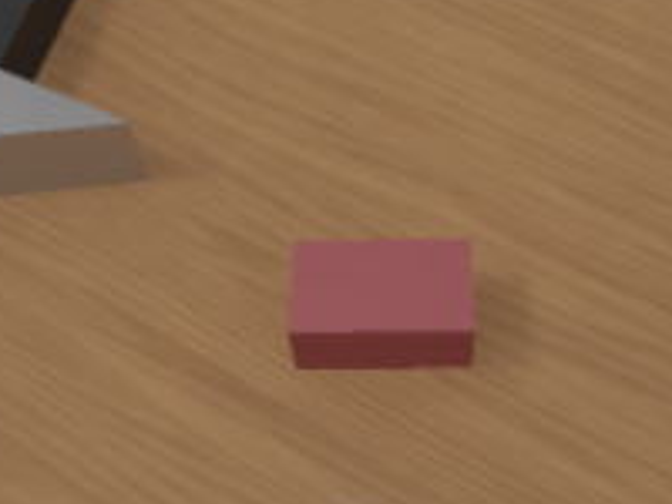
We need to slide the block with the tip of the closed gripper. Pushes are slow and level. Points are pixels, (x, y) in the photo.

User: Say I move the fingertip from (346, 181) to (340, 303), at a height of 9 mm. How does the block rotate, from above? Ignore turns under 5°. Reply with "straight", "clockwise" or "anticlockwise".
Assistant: anticlockwise
